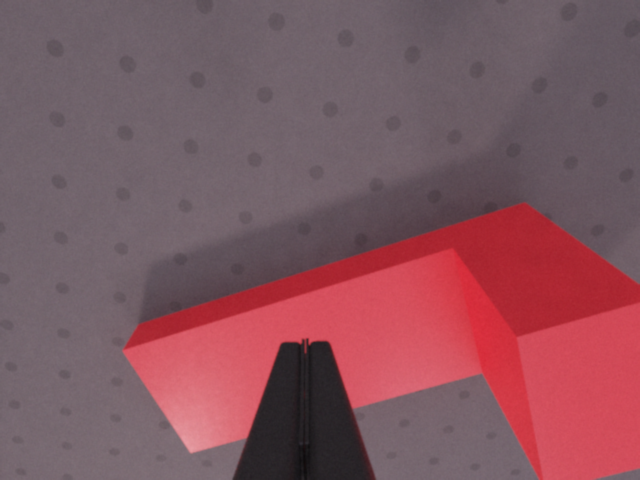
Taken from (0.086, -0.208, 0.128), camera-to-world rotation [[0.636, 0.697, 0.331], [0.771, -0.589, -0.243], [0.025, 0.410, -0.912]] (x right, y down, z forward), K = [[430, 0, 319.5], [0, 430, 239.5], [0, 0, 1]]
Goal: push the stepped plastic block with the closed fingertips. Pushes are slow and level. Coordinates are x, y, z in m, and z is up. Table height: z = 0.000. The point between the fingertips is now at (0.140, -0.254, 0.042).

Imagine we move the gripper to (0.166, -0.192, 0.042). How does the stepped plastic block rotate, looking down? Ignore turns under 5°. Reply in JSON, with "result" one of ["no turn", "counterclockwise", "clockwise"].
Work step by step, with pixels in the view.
The push goes from (305, 360) to (581, 290).
In the view, it goes mostly right.
The center of mass is at (410, 339). Projected to the push's height, it's at (430, 397).
The push's line passes above the center of mass.
Pushing right, above the center of mass, turns it clockwise.
Answer: {"result": "clockwise"}
